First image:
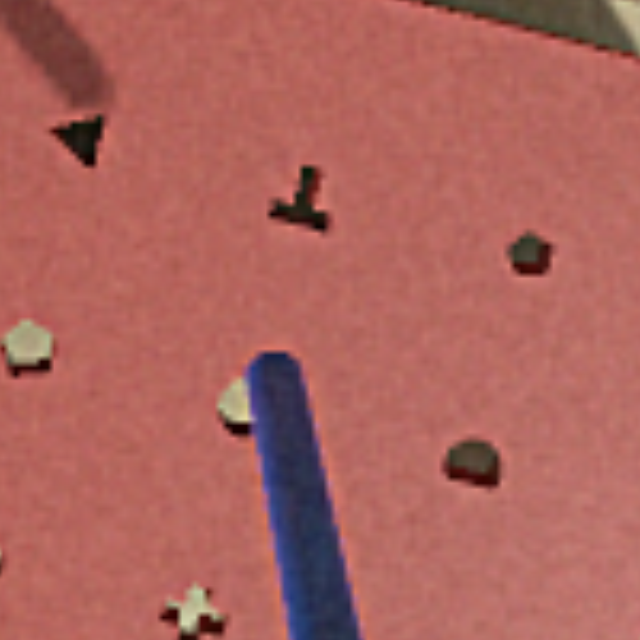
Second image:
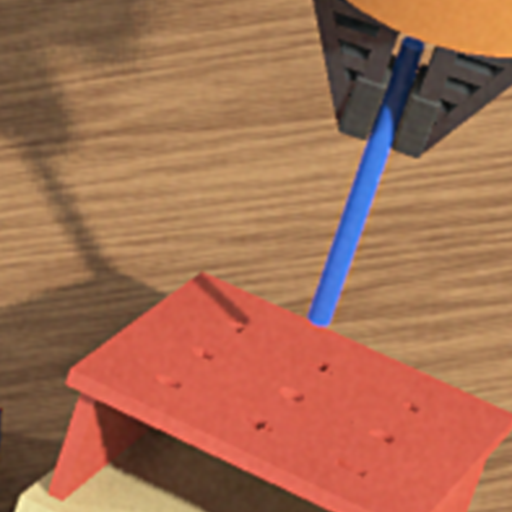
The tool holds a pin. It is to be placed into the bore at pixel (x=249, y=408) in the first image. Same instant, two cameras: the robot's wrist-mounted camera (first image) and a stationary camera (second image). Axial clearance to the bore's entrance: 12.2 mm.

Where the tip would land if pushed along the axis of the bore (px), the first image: x=254, y=314
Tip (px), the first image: x=274, y=376

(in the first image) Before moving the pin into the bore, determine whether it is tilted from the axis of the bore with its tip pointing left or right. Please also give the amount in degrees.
4° right

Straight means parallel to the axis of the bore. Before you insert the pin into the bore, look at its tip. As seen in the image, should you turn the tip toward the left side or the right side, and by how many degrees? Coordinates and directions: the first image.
The left side, 4 degrees
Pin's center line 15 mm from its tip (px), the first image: x=301, y=514
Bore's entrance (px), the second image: x=292, y=394

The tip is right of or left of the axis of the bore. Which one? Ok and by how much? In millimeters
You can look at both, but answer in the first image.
2.4 mm right
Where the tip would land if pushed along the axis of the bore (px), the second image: x=297, y=378

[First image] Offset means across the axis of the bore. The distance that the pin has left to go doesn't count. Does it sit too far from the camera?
No.

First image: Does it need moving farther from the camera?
Yes.

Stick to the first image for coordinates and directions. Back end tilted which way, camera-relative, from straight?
Away from the camera.

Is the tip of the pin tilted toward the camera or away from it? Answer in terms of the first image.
toward
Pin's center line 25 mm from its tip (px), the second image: x=357, y=206
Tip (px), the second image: x=318, y=319
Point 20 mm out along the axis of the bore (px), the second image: x=326, y=295
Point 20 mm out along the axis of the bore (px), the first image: x=283, y=530

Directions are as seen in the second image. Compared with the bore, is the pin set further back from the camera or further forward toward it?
Further back

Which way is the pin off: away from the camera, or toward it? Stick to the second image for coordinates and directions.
away
